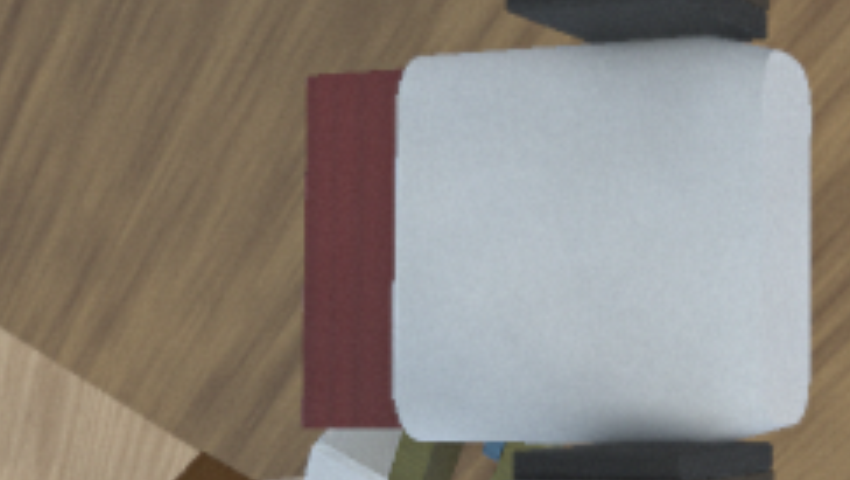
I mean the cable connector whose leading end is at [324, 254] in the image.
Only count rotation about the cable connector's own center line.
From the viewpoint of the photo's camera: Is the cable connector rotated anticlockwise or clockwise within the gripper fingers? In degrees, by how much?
clockwise, 2 degrees
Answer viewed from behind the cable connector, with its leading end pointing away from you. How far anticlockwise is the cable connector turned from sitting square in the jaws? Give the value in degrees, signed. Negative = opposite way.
-2
